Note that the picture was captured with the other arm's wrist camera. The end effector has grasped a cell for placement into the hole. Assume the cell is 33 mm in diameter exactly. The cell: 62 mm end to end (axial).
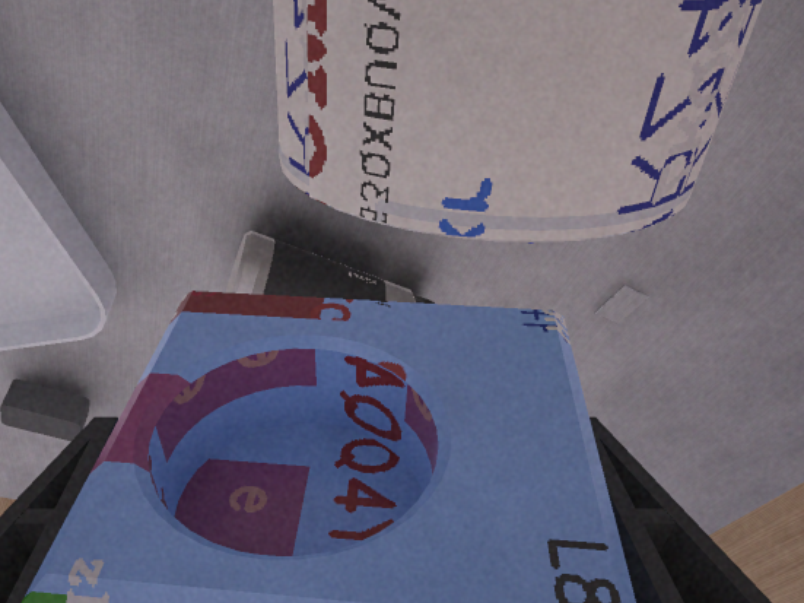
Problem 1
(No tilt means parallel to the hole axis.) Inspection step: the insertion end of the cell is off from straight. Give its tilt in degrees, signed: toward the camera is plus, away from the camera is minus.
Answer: 5°
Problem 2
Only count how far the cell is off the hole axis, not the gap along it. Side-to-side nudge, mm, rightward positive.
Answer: -17.4 mm
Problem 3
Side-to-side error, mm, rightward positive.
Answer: 17.4 mm
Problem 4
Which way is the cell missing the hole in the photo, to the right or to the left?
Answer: It's missing it to the right.
